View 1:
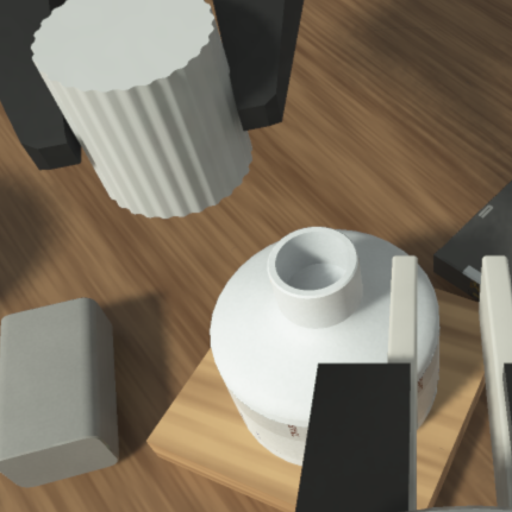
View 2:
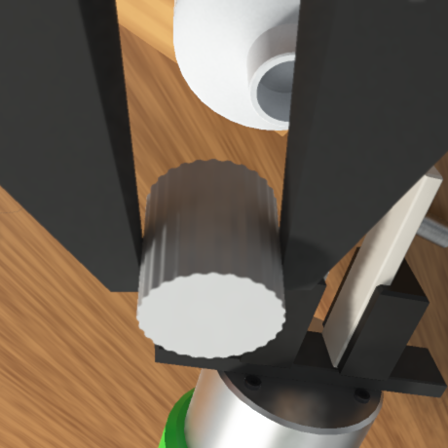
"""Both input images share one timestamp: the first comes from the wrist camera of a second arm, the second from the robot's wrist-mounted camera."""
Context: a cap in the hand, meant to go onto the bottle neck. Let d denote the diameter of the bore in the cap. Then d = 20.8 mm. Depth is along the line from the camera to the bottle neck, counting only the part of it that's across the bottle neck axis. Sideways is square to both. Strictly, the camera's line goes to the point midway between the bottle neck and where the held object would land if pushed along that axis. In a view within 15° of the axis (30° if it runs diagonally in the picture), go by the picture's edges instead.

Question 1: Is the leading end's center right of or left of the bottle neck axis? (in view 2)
left
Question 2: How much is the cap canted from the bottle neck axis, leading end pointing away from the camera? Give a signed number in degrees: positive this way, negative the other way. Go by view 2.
-2
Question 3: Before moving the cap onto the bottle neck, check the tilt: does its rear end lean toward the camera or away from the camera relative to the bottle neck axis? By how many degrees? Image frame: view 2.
away, 2 degrees
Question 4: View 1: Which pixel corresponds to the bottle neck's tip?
(312, 260)
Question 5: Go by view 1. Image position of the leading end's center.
(178, 161)
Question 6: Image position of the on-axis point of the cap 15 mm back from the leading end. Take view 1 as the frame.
(150, 93)
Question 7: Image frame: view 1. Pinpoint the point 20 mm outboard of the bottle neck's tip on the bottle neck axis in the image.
(298, 197)
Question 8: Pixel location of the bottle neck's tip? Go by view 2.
(292, 92)
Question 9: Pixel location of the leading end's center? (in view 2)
(211, 208)
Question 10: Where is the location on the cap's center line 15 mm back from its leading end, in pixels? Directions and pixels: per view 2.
(211, 267)
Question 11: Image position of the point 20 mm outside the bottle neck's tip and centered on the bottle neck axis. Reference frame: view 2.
(300, 148)
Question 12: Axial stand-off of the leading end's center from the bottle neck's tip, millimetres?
36 mm
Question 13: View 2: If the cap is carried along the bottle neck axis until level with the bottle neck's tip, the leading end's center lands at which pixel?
(210, 97)
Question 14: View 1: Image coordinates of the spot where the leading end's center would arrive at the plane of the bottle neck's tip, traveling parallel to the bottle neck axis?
(227, 285)
